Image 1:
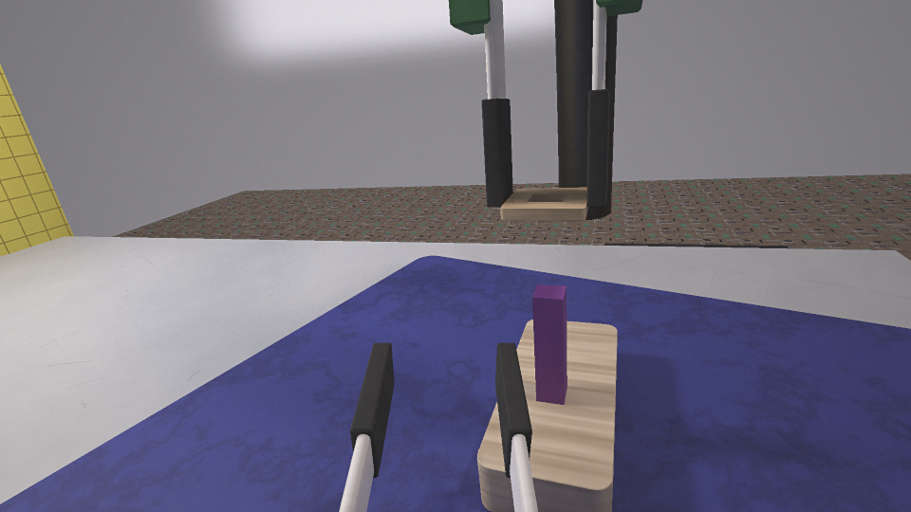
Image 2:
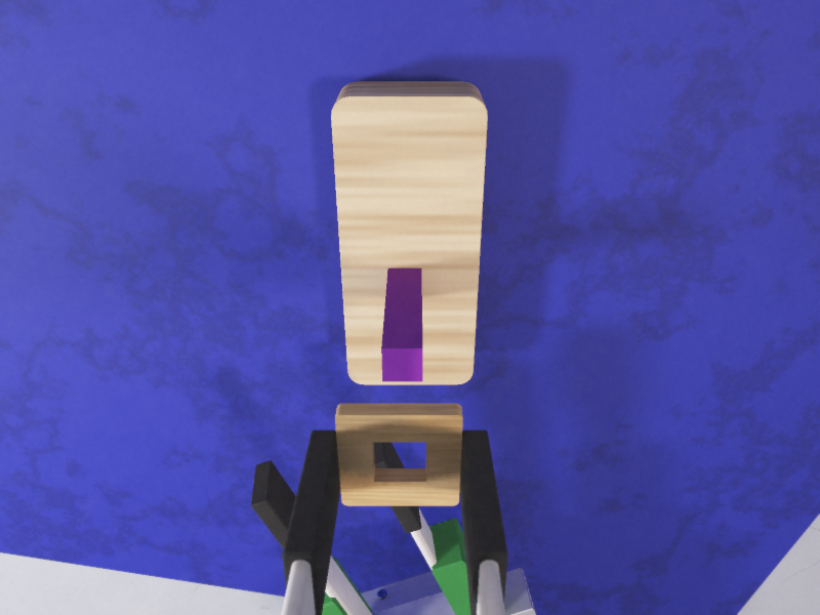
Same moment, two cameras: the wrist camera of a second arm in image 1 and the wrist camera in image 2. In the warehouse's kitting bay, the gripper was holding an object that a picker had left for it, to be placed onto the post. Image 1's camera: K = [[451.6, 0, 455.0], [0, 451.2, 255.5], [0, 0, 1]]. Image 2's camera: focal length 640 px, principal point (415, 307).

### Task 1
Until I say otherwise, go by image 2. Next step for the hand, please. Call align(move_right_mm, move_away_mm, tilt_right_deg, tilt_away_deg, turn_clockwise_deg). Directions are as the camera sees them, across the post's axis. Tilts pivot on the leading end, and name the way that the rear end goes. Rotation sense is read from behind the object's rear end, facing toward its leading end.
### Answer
align(0.0, -0.4, 0, 0, 0)
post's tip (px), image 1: (549, 291)
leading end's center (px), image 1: (547, 209)
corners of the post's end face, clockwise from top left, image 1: (537, 284), (566, 286), (563, 299), (532, 297)
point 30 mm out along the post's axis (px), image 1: (548, 223)
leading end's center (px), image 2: (400, 449)
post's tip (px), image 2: (402, 365)
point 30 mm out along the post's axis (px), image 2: (400, 432)
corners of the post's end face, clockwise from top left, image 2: (381, 348), (423, 348), (422, 381), (382, 381)
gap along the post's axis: 36.1 mm
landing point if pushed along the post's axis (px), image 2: (402, 366)
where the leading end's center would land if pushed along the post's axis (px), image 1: (549, 292)
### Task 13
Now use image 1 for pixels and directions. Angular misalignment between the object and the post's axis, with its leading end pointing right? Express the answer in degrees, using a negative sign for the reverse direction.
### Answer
0.1
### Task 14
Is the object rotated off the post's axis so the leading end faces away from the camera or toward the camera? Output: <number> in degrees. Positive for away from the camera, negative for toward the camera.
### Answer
-0.1
